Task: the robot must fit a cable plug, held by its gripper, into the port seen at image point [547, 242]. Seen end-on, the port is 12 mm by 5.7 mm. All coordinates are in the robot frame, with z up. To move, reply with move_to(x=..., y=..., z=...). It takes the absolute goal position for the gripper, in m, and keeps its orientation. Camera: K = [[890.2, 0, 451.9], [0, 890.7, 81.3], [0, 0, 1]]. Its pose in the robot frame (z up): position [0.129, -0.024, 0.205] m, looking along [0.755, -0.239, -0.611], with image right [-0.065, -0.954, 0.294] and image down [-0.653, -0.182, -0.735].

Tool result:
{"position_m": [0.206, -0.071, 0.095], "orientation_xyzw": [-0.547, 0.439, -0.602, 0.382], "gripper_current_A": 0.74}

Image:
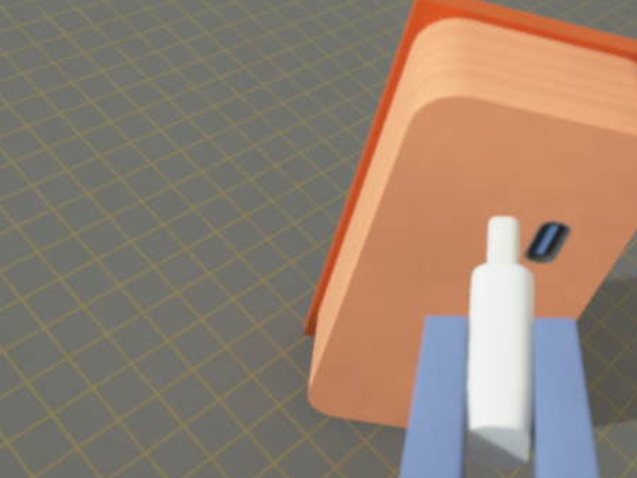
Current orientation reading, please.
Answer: [-0.547, 0.439, -0.602, 0.382]
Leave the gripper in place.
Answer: move_to(x=0.206, y=-0.071, z=0.095)
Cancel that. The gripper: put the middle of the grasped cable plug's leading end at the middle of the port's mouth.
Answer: move_to(x=0.222, y=-0.088, z=0.077)
